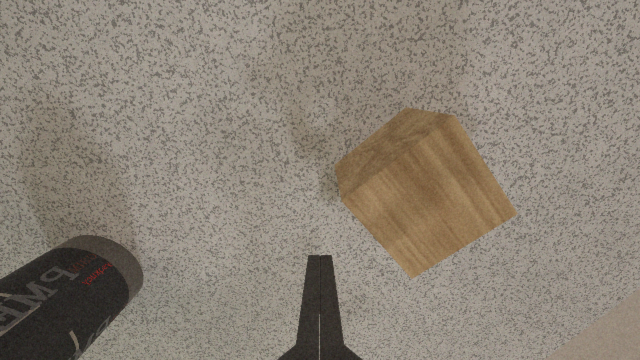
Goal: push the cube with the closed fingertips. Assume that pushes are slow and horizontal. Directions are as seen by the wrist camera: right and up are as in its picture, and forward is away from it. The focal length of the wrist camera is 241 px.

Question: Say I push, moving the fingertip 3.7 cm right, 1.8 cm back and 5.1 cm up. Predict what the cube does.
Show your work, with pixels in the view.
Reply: The push goes from (320, 264) to (400, 167).
In the view, it goes mostly up.
The center of mass is at (408, 184). Projected to the push's height, it's at (419, 195).
The push's line passes left of the center of mass.
Pushing up, left of the center of mass, turns it clockwise.
Answer: It slides, and turns clockwise by about 40° (seen from above).

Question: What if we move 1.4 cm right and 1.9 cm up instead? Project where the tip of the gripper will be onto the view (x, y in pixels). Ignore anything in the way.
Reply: (345, 228)

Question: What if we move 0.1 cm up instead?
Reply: (320, 262)

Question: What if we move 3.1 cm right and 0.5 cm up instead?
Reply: (376, 253)

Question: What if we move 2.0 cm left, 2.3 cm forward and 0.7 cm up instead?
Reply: (287, 240)
